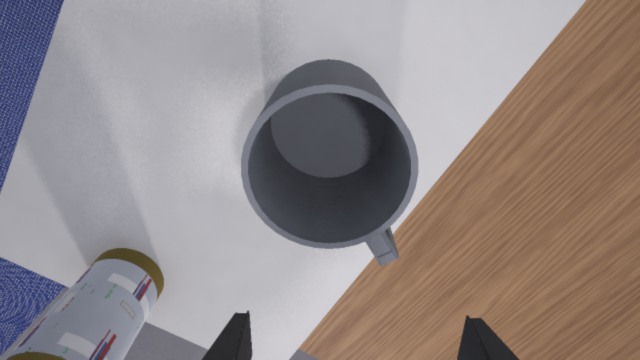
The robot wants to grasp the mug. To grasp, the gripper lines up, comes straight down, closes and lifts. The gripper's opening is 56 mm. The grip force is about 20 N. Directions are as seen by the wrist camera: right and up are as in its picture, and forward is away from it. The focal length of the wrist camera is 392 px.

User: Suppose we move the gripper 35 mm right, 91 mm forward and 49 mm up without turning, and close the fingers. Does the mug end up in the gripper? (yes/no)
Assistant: yes
